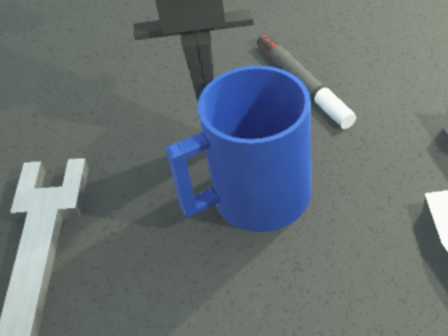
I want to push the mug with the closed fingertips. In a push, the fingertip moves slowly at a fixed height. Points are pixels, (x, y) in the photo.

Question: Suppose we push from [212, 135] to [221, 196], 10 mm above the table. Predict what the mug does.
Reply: It slides, and turns counterclockwise by about 35° (seen from above).
